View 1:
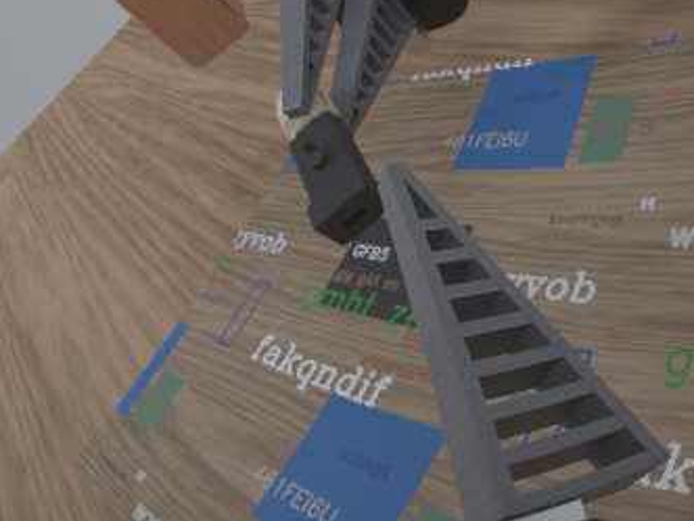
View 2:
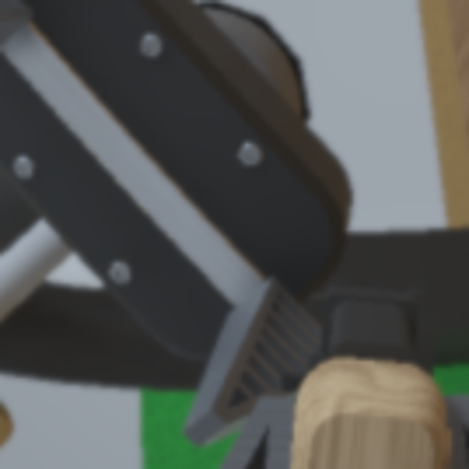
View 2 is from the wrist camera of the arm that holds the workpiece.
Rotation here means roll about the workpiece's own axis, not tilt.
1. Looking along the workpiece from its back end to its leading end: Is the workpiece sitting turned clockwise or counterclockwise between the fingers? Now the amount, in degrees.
6° clockwise
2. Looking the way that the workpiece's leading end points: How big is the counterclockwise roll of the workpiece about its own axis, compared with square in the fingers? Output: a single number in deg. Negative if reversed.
-6
